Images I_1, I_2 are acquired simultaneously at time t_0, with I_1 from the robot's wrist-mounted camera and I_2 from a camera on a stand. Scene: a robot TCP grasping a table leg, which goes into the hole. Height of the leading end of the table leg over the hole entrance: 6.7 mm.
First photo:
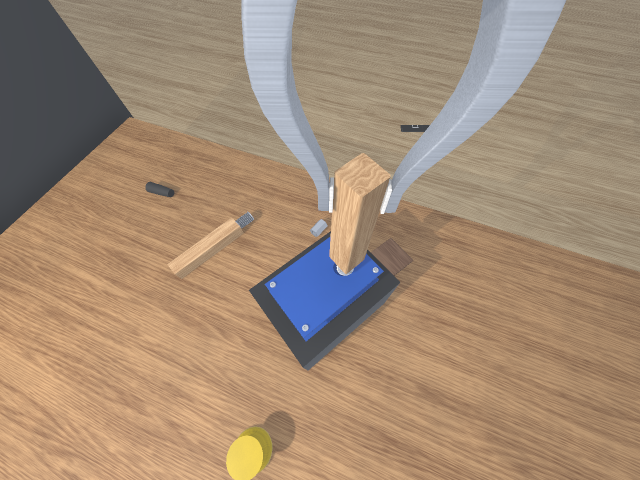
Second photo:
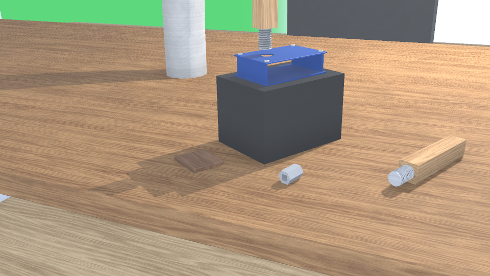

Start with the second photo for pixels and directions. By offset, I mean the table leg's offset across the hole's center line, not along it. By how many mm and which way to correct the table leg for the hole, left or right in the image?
2 mm right
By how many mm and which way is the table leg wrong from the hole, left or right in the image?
2 mm left
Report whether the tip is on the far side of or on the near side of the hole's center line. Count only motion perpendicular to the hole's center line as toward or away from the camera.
Far side
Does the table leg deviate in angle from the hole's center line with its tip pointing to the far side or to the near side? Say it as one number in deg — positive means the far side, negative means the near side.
-1
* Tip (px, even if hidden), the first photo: (344, 267)
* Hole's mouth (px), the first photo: (341, 267)
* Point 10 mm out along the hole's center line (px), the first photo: (342, 263)
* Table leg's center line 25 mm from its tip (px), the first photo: (346, 256)
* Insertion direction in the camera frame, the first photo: [0.02, 0.47, 0.88]
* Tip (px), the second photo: (265, 48)
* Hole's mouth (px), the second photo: (266, 55)
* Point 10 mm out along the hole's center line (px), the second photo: (266, 46)
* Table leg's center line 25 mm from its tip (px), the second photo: (265, 26)
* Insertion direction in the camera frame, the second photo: [0.02, 0.93, 0.36]
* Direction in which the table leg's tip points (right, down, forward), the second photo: [0.01, 0.94, 0.34]
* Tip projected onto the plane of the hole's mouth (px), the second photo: (265, 54)
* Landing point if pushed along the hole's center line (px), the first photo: (344, 270)
